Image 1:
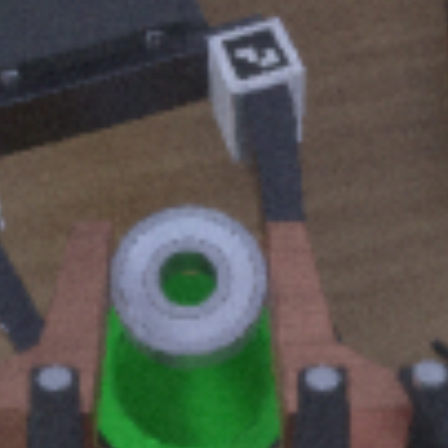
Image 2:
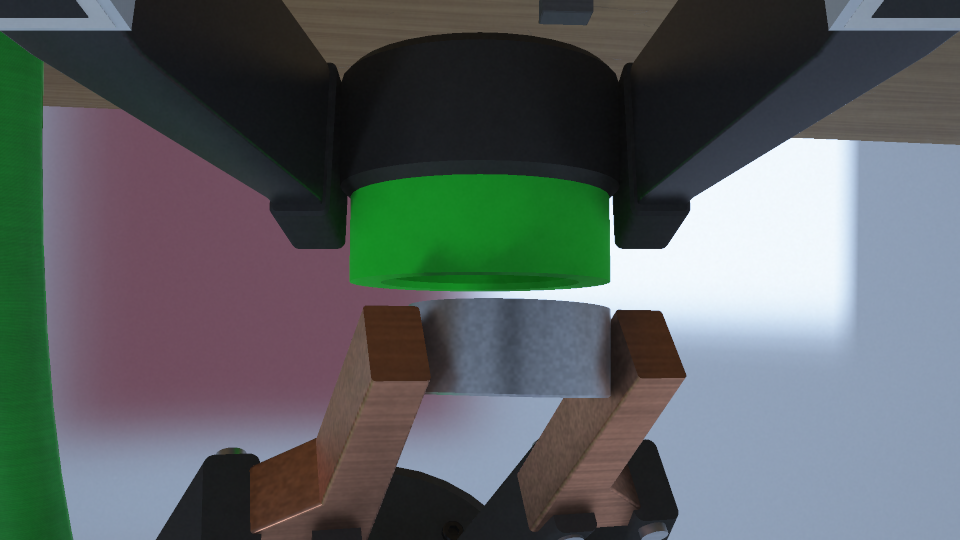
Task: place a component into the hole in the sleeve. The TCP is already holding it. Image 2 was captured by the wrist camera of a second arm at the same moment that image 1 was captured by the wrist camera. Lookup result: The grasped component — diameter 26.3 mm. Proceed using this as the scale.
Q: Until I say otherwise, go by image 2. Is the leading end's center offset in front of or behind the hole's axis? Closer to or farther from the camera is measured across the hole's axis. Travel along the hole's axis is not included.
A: In front

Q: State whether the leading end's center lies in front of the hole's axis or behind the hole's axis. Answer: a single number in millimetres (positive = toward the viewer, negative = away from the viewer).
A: 12.3

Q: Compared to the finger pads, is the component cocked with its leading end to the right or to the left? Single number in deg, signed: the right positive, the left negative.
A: 1.9

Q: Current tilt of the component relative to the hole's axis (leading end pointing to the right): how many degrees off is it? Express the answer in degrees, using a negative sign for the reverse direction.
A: 1.2
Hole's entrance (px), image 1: x=191, y=373
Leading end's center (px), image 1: x=190, y=297
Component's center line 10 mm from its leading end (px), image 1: x=188, y=280
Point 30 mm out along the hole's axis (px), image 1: x=192, y=338
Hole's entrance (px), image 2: x=479, y=283
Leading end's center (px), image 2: x=509, y=308
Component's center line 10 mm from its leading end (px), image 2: x=507, y=385
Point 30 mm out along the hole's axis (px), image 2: x=479, y=493
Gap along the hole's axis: 4.3 mm
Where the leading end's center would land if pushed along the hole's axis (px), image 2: x=508, y=276
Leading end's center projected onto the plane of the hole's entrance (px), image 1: x=190, y=303
